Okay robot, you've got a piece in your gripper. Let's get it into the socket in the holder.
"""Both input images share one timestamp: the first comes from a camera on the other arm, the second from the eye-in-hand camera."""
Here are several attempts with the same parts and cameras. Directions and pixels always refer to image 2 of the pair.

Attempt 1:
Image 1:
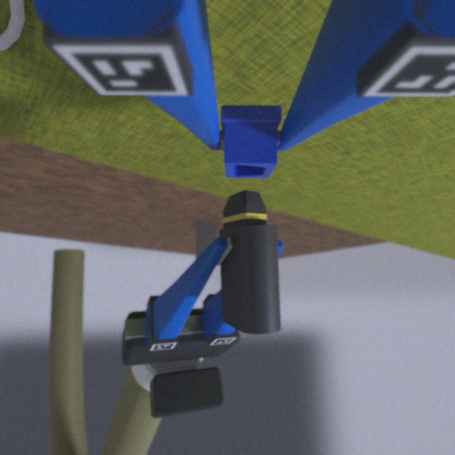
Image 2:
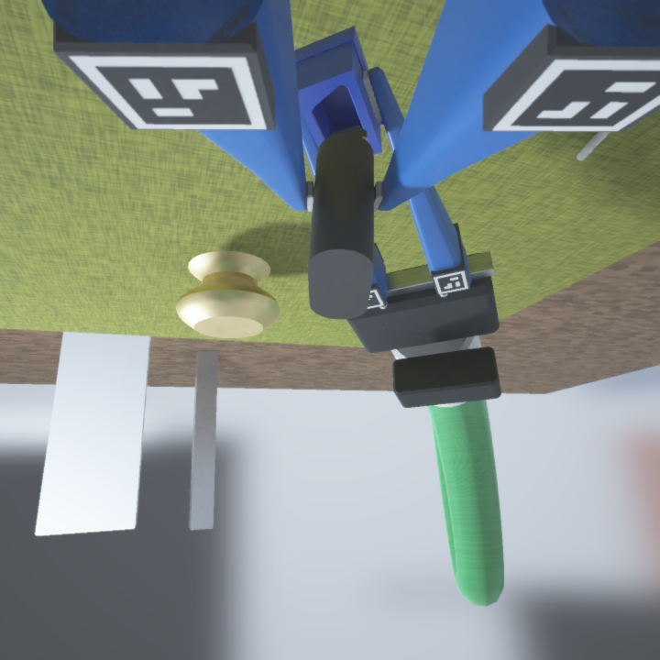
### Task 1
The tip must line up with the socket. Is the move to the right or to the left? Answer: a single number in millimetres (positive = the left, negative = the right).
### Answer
2
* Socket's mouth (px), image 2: (339, 124)
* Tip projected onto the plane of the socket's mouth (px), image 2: (345, 126)
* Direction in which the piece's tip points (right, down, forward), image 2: [0.04, -0.88, 0.47]
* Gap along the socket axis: 11 mm

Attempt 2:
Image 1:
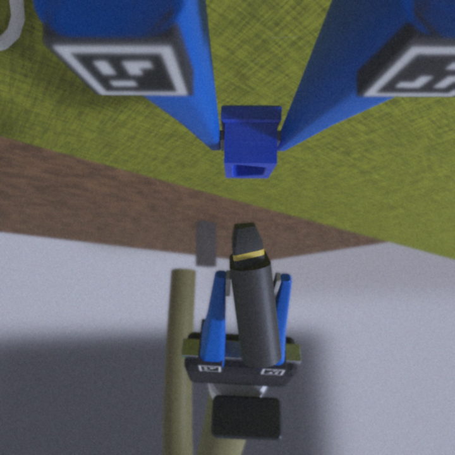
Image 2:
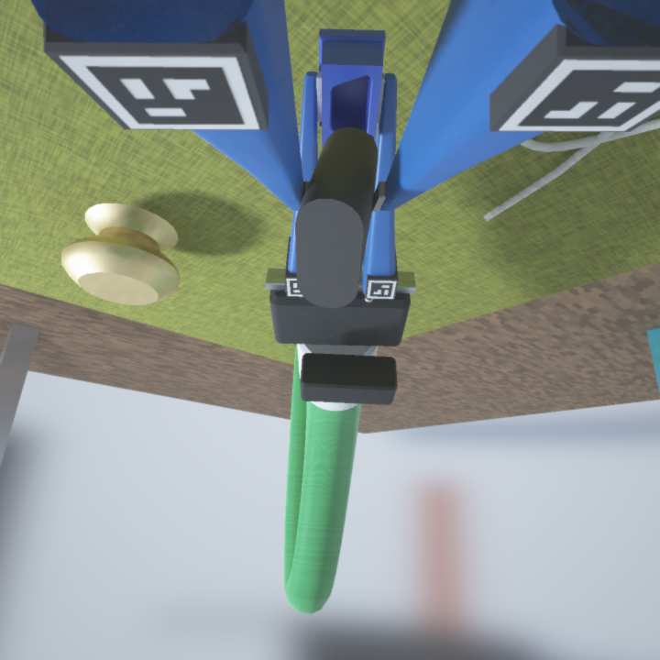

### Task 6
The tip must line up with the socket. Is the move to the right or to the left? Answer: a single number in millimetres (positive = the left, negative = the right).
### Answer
1
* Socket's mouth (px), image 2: (350, 110)
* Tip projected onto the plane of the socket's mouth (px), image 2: (353, 119)
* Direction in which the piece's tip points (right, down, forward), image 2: [0.16, -0.71, 0.69]
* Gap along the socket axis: 25 mm
